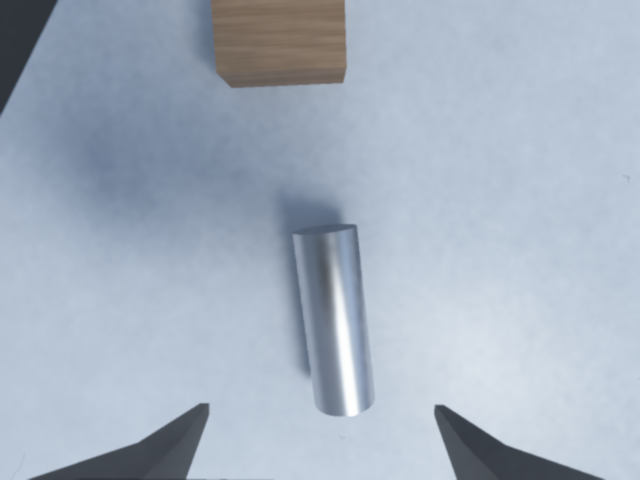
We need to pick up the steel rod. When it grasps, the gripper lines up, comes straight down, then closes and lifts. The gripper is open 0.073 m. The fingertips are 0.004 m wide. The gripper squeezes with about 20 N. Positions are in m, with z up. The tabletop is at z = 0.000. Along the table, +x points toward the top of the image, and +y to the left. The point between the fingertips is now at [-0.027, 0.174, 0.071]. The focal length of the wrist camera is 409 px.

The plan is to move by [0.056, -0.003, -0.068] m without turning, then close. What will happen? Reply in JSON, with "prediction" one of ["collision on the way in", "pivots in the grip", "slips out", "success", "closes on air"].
{"prediction": "slips out"}

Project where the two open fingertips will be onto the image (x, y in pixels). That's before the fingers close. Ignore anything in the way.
[251, 215] and [407, 216]

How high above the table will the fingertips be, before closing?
0.003 m

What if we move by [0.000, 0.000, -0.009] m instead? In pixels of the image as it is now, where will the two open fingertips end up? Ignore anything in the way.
[216, 393] and [427, 394]

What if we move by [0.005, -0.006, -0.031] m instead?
[244, 353] and [427, 354]

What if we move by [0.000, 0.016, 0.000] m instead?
[160, 407] and [384, 409]

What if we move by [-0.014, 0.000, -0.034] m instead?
[233, 393] and [410, 394]

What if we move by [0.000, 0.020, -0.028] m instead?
[178, 367] and [364, 368]

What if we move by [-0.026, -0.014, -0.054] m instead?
[273, 395] and [429, 396]

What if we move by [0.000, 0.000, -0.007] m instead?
[214, 396] and [428, 398]
